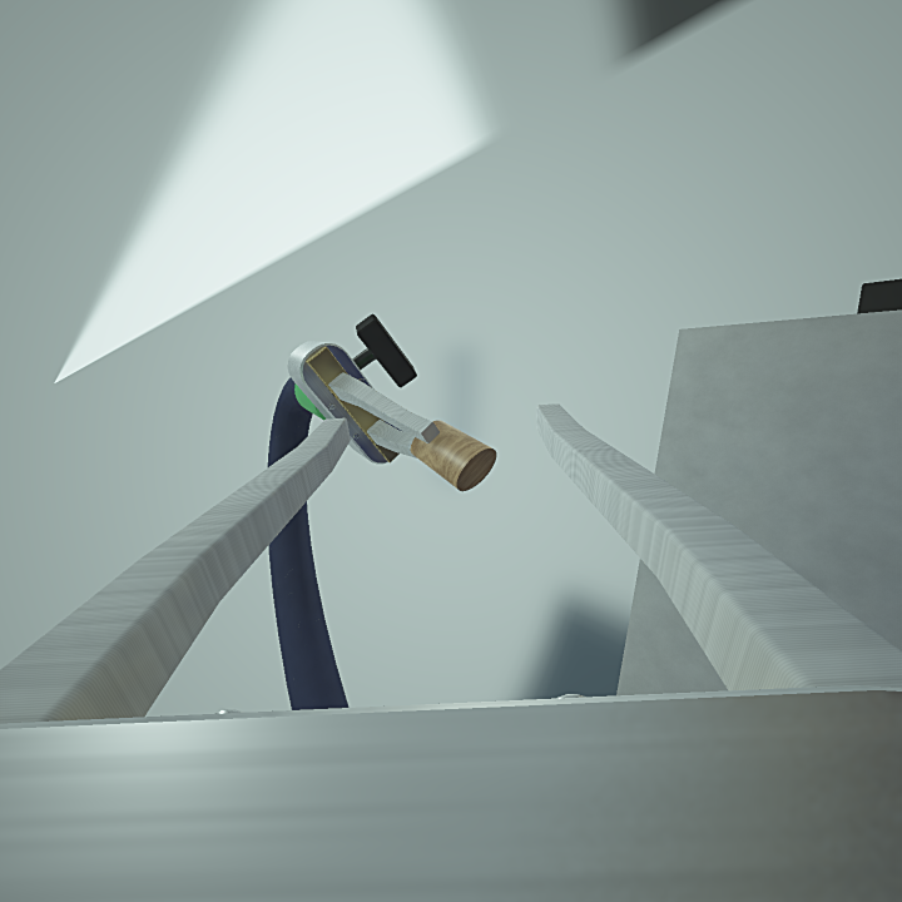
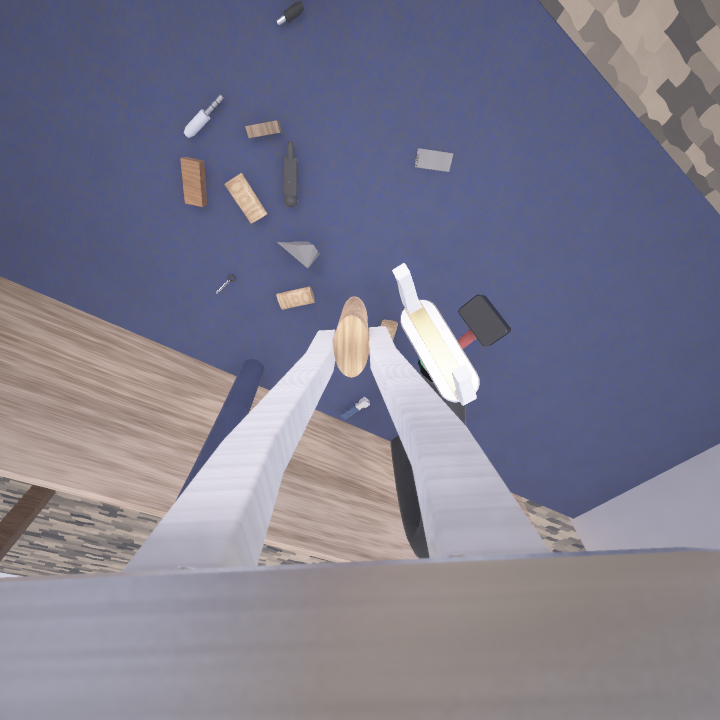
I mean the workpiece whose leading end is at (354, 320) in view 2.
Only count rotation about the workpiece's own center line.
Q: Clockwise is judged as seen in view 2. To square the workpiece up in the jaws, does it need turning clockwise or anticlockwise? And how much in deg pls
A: Anticlockwise, 4.8 deg
